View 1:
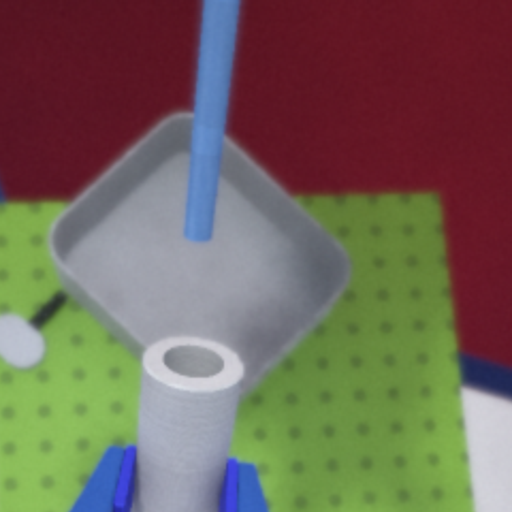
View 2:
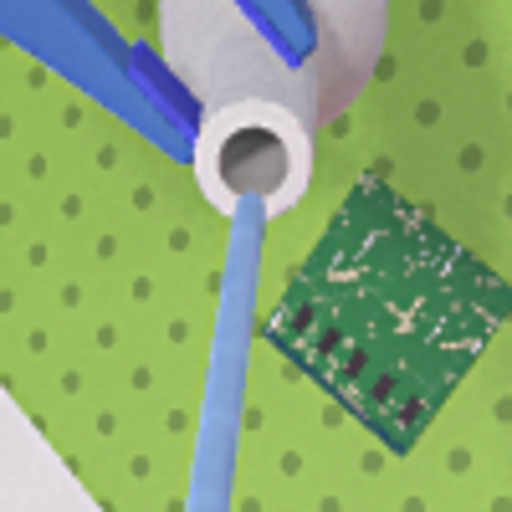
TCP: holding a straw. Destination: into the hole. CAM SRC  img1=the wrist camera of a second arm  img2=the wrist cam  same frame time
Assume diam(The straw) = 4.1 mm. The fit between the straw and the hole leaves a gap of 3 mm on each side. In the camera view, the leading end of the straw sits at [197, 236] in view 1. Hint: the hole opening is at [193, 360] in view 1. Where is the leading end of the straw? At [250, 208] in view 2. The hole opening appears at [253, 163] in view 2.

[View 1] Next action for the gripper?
It's lined up and straight, so push it straight in.
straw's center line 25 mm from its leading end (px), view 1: [219, 27]
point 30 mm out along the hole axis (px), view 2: [242, 250]
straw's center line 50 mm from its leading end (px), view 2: [226, 381]
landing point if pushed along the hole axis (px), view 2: [258, 150]
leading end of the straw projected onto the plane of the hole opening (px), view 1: [183, 362]

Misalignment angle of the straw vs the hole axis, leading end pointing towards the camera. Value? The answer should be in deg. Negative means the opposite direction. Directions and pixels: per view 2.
-1

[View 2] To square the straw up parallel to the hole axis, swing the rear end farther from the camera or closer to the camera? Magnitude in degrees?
farther, 1 degree

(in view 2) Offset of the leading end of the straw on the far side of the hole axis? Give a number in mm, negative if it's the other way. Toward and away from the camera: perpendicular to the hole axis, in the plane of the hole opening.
-1.8
